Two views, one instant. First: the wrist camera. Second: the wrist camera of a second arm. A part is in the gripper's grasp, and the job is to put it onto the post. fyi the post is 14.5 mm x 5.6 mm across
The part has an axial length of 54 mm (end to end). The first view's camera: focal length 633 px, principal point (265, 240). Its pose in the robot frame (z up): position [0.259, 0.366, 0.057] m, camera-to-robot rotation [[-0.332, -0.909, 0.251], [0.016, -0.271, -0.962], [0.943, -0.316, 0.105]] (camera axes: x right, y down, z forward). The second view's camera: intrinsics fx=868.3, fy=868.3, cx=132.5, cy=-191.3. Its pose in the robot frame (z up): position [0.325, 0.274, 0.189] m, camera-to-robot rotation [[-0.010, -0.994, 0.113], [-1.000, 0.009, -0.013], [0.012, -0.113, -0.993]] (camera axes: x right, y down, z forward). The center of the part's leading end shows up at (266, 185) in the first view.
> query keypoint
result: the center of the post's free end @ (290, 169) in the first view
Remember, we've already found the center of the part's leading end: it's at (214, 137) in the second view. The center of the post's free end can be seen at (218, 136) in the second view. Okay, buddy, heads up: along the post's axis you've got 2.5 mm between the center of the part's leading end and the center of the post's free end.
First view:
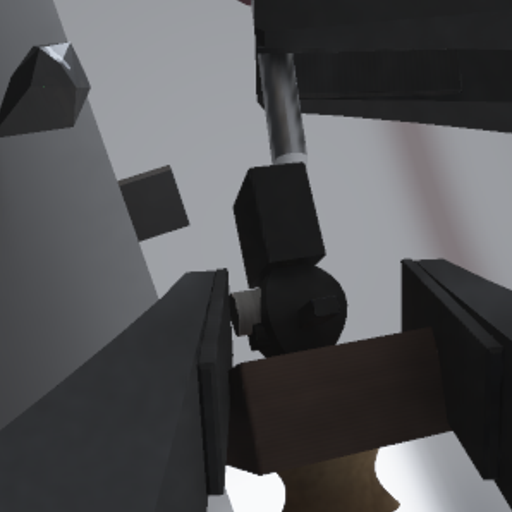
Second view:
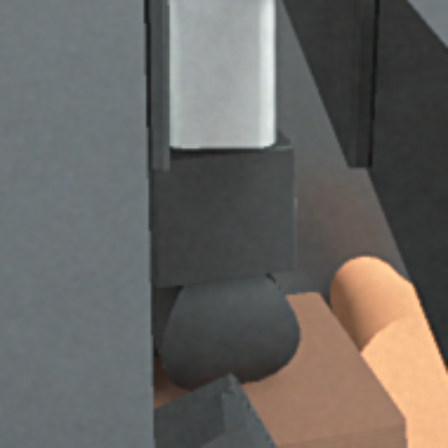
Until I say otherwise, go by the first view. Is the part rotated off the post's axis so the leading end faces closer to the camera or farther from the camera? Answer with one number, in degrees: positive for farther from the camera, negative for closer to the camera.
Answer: -0.6
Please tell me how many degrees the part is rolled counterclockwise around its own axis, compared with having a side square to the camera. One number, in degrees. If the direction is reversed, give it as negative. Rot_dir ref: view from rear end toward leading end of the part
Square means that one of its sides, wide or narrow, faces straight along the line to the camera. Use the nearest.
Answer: -15.3
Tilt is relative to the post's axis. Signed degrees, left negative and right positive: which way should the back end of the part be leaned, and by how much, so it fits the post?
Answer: -4.6°
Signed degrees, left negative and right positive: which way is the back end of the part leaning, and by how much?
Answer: +4.6°
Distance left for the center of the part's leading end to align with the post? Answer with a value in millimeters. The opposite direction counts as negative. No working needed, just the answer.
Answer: -4.6
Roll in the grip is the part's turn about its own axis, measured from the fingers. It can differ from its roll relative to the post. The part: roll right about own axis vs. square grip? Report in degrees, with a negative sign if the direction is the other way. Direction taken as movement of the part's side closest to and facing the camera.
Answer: 11.2
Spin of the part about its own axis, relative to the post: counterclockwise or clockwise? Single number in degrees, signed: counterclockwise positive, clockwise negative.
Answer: -11.1
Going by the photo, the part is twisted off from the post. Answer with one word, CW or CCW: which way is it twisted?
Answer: CW
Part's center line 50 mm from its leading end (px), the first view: (330, 483)
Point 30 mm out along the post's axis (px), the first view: (314, 339)
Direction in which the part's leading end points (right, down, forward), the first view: [-0.20, -0.95, 0.25]
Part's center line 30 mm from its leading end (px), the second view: (218, 363)
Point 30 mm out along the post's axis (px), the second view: (219, 359)
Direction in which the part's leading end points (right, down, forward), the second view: [-0.02, -1.00, -0.03]
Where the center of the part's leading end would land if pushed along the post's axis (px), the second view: (214, 119)
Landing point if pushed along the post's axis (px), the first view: (264, 172)
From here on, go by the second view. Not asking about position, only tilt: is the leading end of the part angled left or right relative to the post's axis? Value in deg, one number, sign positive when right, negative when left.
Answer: -0.7
